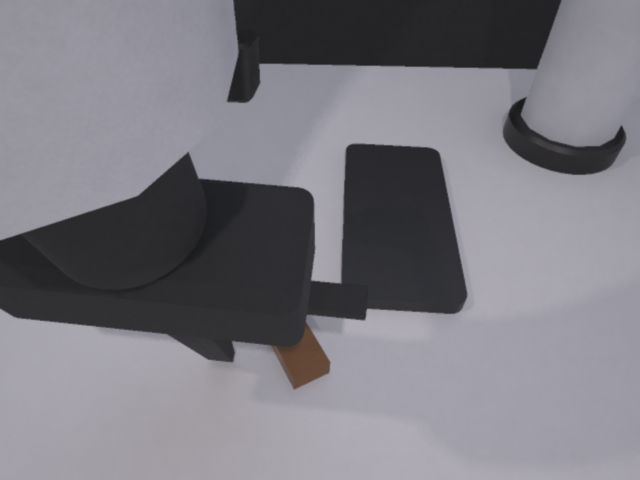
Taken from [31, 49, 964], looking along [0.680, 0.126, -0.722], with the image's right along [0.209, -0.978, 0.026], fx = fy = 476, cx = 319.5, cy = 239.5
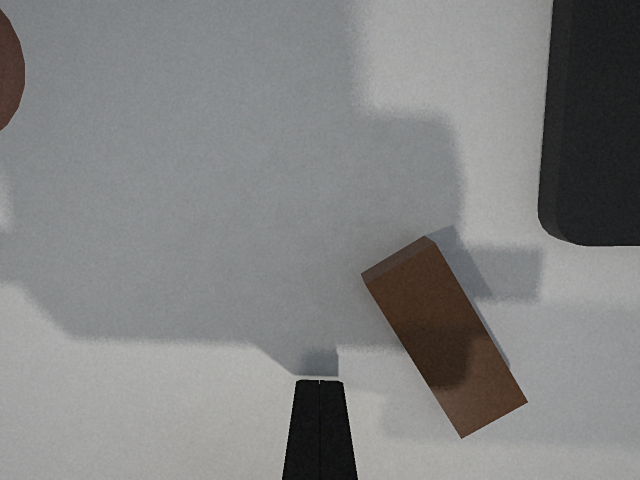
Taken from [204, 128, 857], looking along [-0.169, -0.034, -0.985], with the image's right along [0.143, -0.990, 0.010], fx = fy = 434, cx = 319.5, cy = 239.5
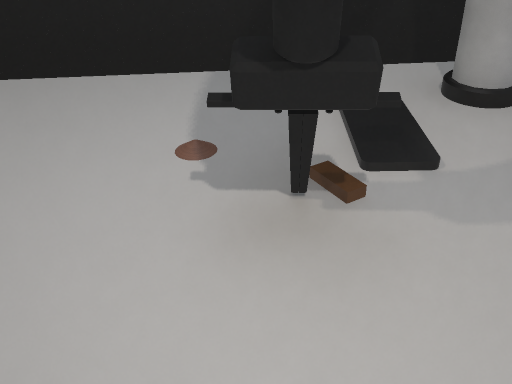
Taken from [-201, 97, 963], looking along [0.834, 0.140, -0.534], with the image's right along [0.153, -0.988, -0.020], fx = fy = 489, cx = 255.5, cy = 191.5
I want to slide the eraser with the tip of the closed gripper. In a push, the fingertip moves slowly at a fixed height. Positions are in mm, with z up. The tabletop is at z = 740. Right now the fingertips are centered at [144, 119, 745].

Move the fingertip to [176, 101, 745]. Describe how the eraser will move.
It slides, and turns clockwise by about 25° (seen from above).
